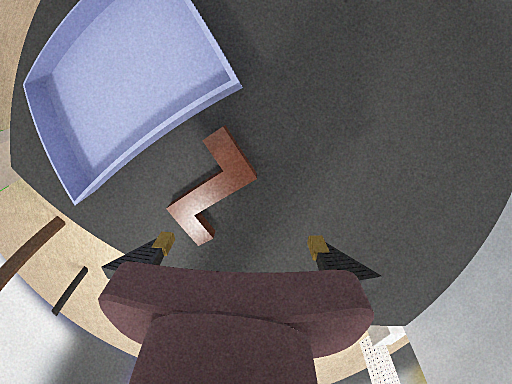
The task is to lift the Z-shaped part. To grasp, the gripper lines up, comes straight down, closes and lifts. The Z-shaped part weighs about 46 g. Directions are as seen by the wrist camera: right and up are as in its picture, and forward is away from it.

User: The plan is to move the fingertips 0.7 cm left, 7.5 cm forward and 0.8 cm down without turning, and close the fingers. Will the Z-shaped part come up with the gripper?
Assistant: No.

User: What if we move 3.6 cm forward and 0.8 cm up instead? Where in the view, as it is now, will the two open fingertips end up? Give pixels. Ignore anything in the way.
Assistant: (189, 218) and (297, 220)

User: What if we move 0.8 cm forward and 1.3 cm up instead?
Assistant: (178, 216) and (305, 219)
